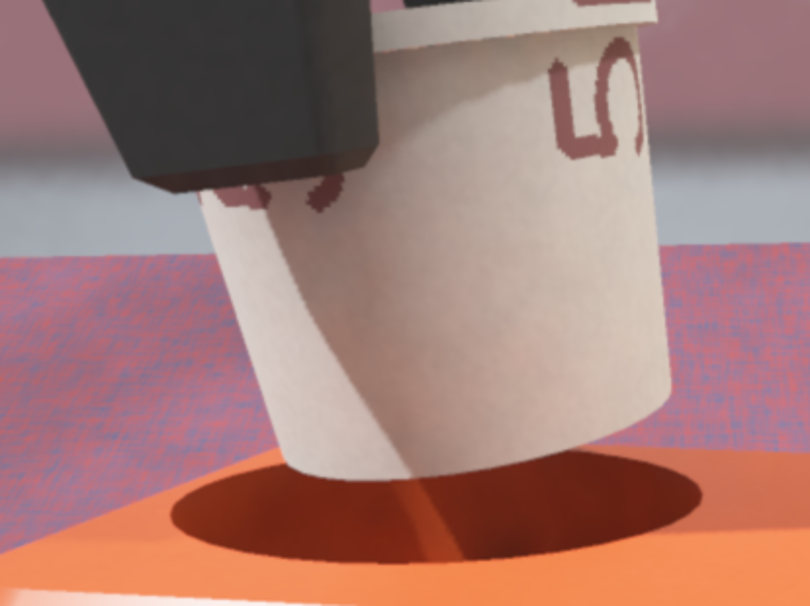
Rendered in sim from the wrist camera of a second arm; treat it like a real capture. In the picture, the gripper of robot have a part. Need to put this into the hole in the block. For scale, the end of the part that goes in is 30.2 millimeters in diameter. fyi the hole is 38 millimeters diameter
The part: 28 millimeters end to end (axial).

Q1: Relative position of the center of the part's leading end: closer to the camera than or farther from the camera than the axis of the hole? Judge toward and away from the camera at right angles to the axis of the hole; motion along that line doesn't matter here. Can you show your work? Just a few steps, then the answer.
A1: Leading end at (481, 414), hole at (447, 493)
Gap along the axis ≈ 4.9 mm
Pushed straight in, it lands at (483, 474)
Its miss has a component of 17.6 px farther from the camera
Scale that way ≈ 2.77 px/mm
Offset = 17.6 / 2.77 = 6.4 mm
Answer: Farther

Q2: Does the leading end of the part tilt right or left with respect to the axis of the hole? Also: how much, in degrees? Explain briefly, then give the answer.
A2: Leading end at (481, 414)
20 mm back along its center line: (425, 148)
If it were straight, that would be at (469, 145)
The difference has a component of 44.0 px left
At about 14.0 px/mm, that's 44.0 / 14.0 = 3.1 mm
Its rear end leans asin(3.1 / 20) = 9° that way, so its leading end points right
Answer: Right, 9°

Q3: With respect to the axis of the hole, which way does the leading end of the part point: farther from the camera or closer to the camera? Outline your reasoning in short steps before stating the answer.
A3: If it were straight, the part would be seen about 81° from end-on
It's seen about 76° from end-on
Its rear end leans 81 - 76 = 5° closer to the camera, so its leading end points farther from the camera
Answer: Farther
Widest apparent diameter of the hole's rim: 531 px
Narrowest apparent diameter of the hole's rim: 117 px
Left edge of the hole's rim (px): (175, 502)
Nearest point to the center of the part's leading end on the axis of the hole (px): (444, 428)
